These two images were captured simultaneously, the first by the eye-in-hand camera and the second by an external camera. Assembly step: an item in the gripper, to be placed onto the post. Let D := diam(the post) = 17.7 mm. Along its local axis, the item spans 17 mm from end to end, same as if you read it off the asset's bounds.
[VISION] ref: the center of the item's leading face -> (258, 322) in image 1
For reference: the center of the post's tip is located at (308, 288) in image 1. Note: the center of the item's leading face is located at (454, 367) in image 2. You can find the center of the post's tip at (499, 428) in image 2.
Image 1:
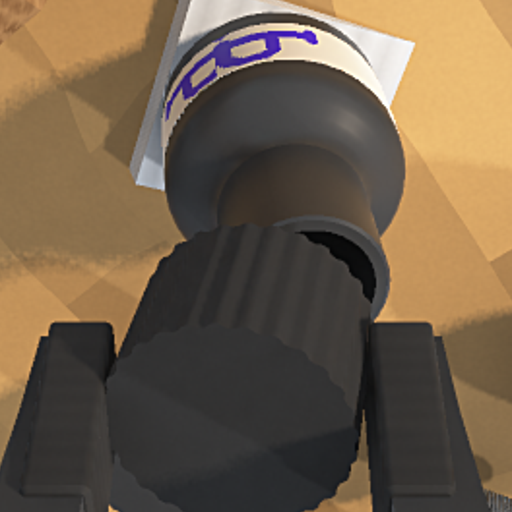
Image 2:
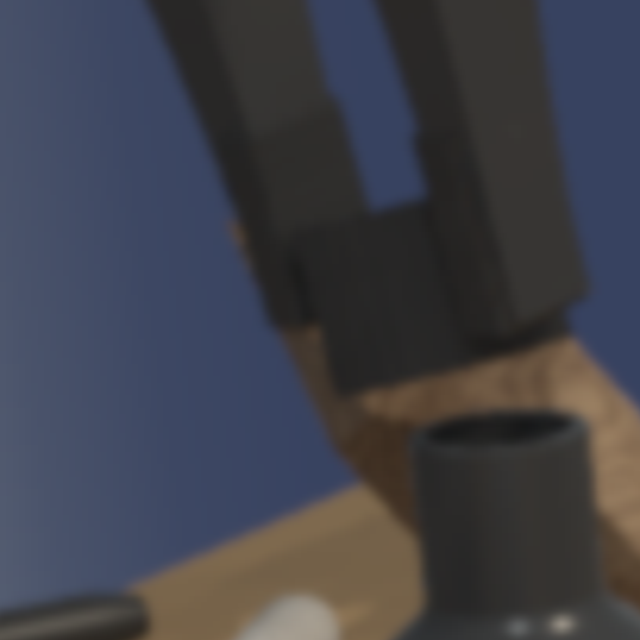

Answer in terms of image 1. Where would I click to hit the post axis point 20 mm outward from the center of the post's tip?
(333, 409)
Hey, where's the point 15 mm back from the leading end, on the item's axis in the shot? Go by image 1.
(231, 418)
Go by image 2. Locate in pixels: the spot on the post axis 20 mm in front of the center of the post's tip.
(481, 225)
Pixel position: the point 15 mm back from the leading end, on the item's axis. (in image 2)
(415, 217)
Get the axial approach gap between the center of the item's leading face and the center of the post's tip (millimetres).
5.4 mm
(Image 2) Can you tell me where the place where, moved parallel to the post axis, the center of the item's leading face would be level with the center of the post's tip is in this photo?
(459, 421)
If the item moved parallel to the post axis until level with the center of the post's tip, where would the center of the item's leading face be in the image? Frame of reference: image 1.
(254, 292)
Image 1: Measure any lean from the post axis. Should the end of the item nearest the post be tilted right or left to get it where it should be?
left
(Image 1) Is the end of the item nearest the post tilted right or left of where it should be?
right
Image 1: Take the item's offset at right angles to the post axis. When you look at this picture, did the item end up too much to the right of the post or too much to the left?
left
